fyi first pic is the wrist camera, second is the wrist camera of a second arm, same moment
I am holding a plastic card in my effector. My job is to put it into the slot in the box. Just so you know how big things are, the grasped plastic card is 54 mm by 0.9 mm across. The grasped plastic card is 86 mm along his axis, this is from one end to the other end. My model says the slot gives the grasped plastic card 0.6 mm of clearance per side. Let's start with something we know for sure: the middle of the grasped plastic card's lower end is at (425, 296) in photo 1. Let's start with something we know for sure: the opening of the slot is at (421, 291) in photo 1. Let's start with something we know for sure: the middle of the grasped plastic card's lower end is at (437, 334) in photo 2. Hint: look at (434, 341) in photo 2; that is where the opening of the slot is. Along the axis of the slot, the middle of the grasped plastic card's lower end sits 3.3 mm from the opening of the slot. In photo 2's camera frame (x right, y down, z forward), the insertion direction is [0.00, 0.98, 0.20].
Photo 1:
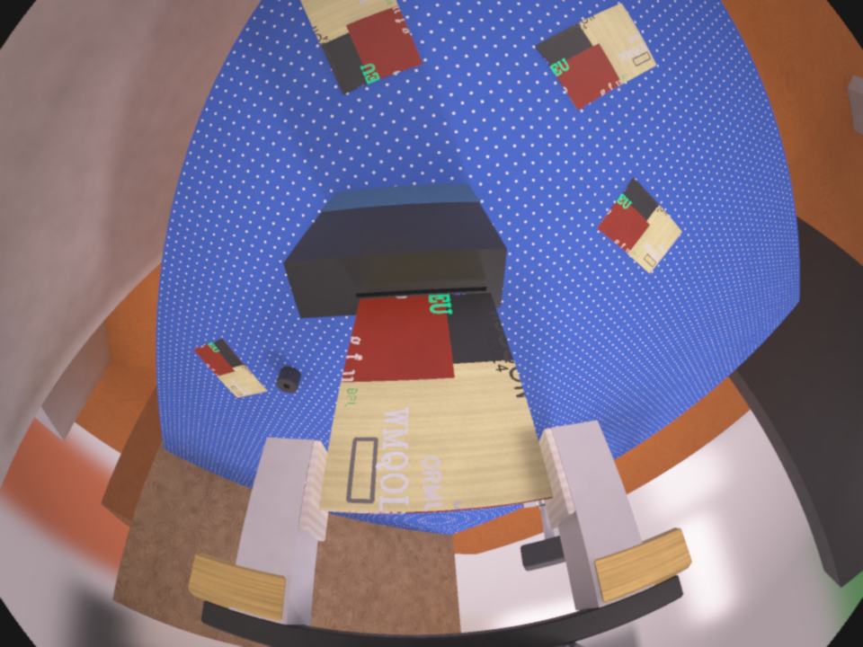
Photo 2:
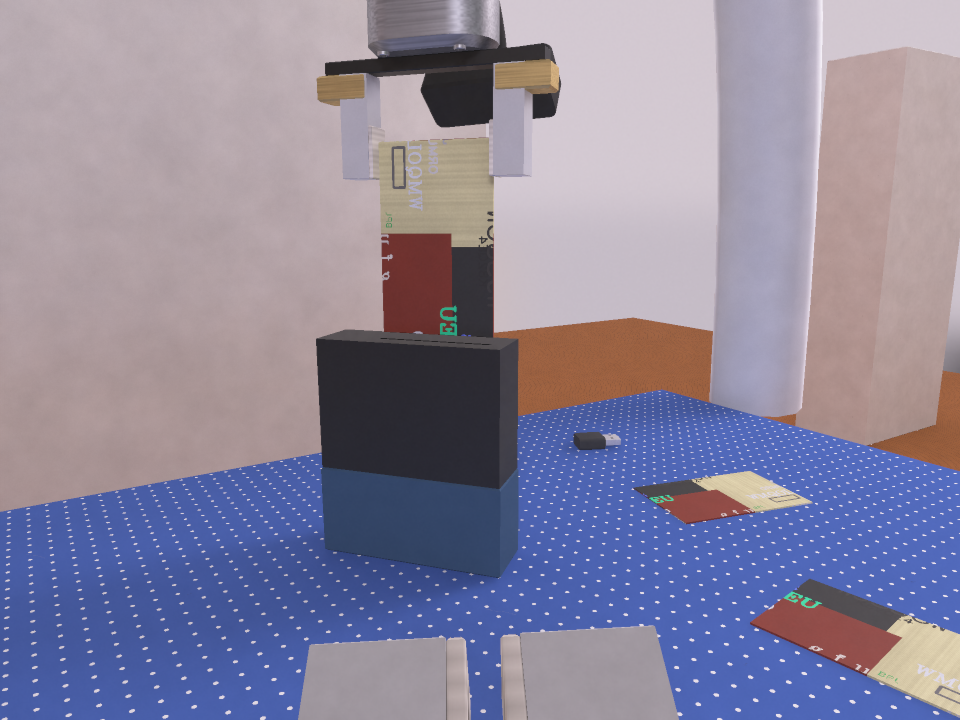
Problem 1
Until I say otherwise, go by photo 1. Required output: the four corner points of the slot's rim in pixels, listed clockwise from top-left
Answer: (356, 293), (486, 286), (485, 291), (357, 297)

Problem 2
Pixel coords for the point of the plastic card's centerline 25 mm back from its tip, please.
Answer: (427, 335)

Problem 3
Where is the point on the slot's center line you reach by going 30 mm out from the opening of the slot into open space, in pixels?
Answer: (423, 339)

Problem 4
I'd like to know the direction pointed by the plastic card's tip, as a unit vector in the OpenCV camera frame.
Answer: [-0.04, -0.61, 0.79]

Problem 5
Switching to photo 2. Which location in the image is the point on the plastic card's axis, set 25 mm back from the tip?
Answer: (436, 279)

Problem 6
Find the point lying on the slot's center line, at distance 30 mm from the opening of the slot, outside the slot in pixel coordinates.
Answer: (433, 276)

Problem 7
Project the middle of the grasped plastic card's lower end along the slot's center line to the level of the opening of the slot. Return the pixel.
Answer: (437, 341)

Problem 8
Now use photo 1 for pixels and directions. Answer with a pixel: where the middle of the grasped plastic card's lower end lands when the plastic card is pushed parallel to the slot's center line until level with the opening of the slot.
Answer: (425, 291)

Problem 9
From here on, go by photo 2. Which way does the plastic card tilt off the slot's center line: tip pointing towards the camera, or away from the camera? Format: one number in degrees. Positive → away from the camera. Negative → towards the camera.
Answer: -1

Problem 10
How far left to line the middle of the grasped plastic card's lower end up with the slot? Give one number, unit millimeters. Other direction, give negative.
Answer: 1

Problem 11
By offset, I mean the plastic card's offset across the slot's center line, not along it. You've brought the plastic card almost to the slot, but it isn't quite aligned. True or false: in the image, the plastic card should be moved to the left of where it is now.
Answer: True

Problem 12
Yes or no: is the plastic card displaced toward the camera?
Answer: Yes

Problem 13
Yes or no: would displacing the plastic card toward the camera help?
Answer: No

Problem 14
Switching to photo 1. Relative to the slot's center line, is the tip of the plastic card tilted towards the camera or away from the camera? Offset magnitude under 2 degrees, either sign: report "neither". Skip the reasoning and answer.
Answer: neither

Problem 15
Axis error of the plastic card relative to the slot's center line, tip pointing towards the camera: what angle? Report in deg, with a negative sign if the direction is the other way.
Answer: -1
